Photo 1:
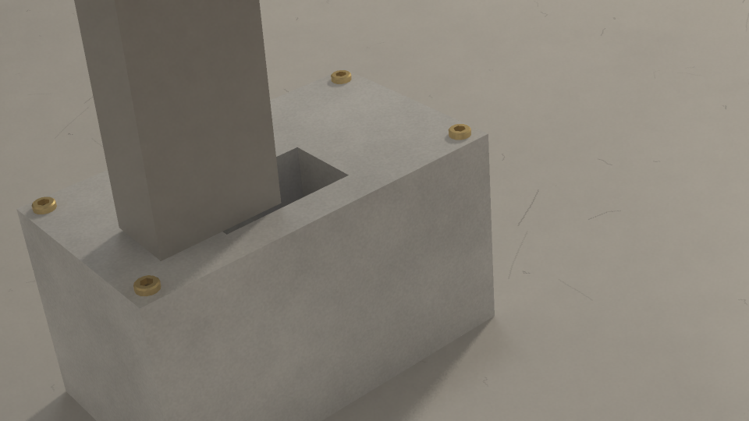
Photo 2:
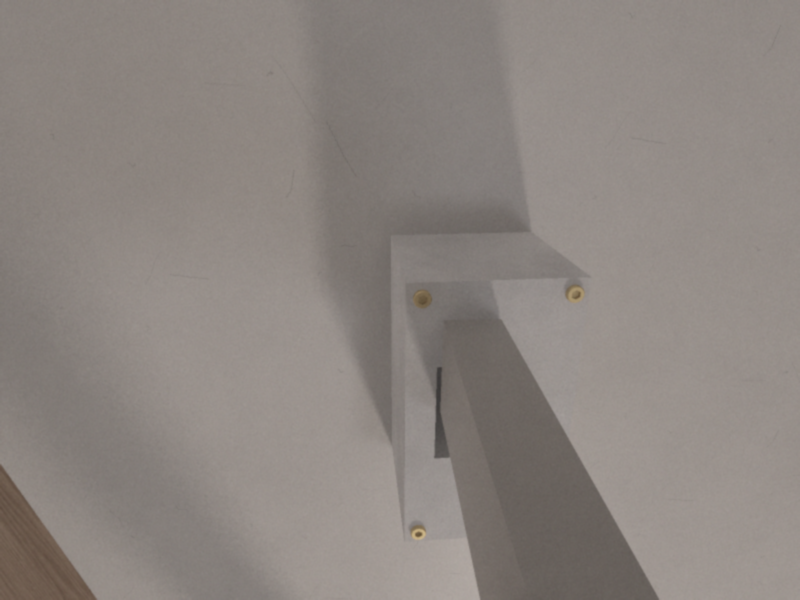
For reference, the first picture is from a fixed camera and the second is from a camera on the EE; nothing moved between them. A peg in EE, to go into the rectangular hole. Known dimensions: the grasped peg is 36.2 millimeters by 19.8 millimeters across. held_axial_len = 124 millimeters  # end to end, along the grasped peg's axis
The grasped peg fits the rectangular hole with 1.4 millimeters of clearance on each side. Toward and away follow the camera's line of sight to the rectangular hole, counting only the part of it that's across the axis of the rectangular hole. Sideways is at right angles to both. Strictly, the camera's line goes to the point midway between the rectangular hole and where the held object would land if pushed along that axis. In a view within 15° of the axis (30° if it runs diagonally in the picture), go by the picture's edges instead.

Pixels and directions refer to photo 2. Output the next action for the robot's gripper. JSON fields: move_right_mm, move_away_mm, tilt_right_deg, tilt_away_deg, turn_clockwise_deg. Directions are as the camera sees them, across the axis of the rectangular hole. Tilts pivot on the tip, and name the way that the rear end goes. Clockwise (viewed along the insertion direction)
{"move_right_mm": -7.5, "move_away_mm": 18.0, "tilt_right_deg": 3, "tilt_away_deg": 1, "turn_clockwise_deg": 0}
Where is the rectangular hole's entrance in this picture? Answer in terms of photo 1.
(264, 188)
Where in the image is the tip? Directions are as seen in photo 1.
(200, 215)
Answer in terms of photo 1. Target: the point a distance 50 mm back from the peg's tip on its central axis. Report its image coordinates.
(173, 36)
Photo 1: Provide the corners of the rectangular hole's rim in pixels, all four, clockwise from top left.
(178, 201), (297, 147), (348, 175), (226, 234)
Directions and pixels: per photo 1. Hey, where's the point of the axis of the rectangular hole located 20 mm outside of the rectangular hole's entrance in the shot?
(254, 121)
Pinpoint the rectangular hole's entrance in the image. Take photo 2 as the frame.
(466, 413)
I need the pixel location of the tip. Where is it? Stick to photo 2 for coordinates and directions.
(469, 366)
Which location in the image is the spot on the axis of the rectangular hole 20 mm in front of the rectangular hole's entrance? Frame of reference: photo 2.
(478, 446)
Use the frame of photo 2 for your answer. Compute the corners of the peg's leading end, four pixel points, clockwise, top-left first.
(443, 320), (501, 319), (494, 409), (440, 411)
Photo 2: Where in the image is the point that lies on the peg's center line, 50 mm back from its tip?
(501, 458)
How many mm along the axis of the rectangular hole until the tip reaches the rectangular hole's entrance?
1 mm
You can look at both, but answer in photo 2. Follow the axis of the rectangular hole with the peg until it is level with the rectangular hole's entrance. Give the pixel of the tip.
(469, 365)
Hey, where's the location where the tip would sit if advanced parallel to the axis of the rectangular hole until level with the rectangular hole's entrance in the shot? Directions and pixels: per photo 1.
(201, 217)
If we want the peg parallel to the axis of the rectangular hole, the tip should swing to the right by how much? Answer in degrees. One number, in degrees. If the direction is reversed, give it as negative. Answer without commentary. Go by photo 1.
1
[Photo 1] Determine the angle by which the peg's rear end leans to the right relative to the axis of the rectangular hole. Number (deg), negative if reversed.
1
